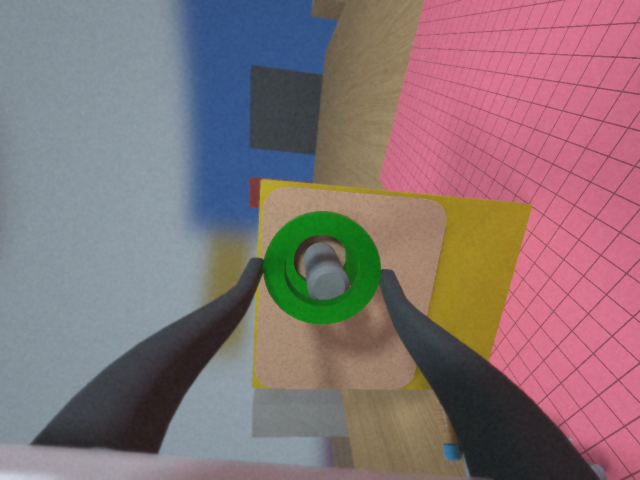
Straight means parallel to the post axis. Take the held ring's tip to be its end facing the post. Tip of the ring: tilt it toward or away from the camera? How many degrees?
Toward, 2°

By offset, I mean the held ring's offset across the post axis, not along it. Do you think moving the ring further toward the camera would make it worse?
Yes

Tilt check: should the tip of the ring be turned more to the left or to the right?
left
